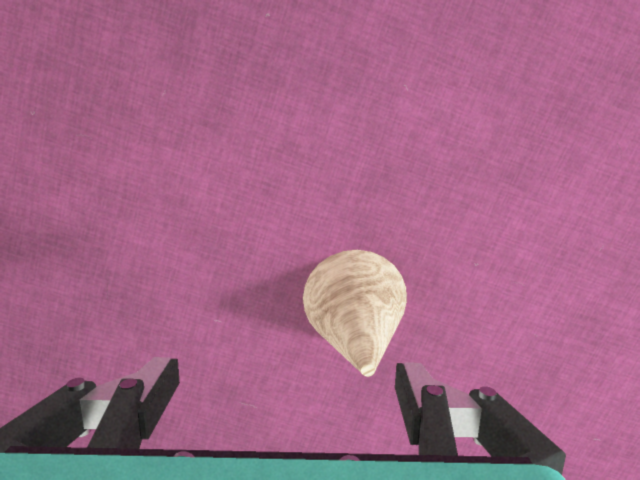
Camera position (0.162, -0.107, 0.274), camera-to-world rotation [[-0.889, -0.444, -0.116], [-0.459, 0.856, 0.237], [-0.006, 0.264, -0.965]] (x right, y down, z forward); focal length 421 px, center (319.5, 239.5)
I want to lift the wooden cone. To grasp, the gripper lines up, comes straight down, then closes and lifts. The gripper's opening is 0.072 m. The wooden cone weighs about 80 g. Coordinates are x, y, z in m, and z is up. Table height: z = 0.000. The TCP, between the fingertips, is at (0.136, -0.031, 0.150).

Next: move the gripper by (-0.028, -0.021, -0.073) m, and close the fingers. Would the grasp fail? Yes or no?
Yes

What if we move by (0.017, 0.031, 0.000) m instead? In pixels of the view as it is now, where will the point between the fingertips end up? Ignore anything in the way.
(205, 422)

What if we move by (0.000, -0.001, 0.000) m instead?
(287, 371)

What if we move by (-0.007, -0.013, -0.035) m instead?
(324, 306)

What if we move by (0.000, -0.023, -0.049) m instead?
(319, 266)
